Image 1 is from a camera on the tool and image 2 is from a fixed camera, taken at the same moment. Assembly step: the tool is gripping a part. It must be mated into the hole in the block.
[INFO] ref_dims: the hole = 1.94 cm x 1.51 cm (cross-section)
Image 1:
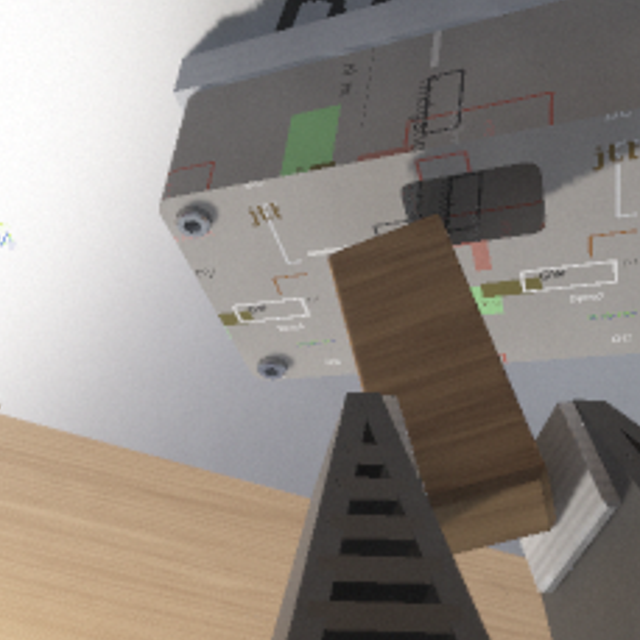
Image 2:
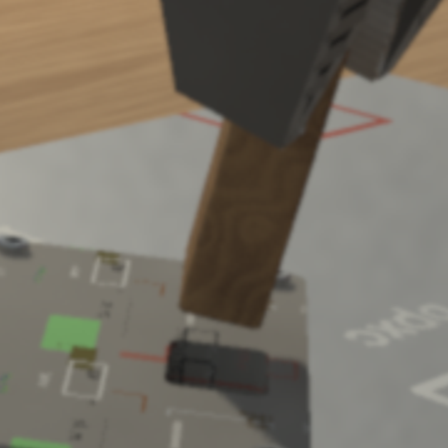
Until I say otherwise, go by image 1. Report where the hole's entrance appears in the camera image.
[473, 208]
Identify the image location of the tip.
[389, 261]
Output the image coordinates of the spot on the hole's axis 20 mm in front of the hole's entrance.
[464, 314]
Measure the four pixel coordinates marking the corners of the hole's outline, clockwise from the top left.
[397, 184], [539, 159], [547, 232], [415, 250]
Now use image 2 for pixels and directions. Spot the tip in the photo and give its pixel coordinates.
[221, 291]
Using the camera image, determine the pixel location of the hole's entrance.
[217, 367]
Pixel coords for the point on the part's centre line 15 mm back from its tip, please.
[244, 215]
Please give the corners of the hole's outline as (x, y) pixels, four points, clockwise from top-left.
[169, 338], [269, 351], [268, 398], [163, 383]
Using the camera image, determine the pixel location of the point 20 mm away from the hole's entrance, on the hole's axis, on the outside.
[230, 240]
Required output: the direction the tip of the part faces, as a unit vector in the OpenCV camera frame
[-0.10, 0.83, 0.55]
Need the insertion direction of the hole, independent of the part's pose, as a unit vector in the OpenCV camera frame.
[-0.04, 0.97, 0.24]
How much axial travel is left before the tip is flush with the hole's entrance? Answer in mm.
7.9 mm
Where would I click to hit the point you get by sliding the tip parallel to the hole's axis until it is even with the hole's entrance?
[216, 339]
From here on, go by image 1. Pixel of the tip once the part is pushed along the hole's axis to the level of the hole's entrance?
[394, 223]
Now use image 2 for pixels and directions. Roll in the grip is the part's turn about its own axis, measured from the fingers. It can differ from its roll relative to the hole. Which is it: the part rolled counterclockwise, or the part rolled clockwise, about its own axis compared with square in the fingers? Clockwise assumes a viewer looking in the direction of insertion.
Counterclockwise
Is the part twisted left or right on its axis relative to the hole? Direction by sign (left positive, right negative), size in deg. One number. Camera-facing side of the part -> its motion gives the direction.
-1
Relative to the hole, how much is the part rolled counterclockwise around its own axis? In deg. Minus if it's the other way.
1
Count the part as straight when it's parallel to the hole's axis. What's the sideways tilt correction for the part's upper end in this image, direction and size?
Left, 9°
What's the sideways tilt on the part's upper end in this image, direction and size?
Right, 9°
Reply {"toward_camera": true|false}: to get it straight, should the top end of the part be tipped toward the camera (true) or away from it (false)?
{"toward_camera": false}
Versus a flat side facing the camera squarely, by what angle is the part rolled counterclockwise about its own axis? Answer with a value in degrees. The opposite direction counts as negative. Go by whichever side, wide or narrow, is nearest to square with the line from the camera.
6
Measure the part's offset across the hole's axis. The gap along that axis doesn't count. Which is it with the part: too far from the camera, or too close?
Too far from the camera, 11.8 mm.
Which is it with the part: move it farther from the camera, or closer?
Move it closer to the camera, 11.8 mm.
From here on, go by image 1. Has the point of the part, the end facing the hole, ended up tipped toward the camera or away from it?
Away from it
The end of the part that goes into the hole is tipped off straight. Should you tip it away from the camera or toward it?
toward
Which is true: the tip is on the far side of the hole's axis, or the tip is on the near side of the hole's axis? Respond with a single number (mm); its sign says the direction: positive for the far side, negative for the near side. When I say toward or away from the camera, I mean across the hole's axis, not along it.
3.1
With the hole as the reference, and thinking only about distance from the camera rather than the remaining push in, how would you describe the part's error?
Further from the camera than the target
